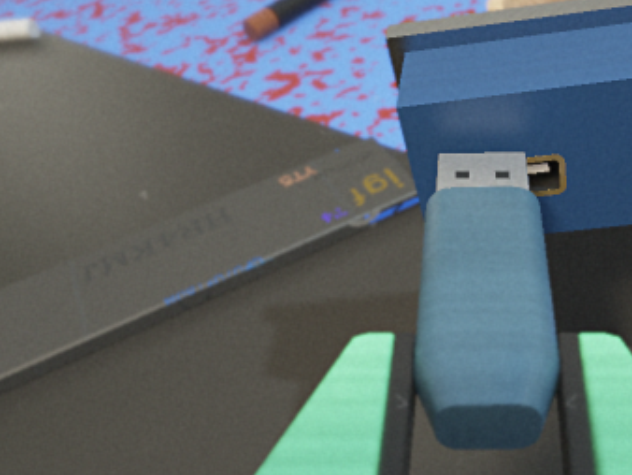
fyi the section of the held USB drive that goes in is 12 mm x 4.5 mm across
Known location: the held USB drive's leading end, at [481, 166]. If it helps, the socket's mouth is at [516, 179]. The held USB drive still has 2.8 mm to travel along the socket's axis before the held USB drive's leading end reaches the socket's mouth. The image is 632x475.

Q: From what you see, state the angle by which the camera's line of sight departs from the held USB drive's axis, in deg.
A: 32.2°

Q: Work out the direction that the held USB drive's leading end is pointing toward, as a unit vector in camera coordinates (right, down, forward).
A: [-0.02, -0.69, 0.73]

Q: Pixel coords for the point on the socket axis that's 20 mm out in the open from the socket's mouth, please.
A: [521, 271]

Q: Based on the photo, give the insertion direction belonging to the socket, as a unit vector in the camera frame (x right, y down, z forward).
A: [0.00, -0.71, 0.70]

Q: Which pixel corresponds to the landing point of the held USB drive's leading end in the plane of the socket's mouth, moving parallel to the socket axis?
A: [482, 155]

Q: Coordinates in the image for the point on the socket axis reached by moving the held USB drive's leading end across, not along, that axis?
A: [516, 190]

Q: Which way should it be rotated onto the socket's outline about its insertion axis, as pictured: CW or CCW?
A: CCW

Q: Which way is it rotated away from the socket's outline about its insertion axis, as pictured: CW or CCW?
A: CW

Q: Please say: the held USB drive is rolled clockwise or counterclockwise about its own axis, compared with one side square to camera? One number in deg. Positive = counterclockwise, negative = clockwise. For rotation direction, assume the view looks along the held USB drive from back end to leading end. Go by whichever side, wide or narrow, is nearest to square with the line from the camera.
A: -0.9

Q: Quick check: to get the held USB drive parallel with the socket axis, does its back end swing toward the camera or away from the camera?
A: Away

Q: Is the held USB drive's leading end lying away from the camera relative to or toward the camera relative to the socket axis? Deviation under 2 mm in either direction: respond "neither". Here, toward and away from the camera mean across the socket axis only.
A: Toward
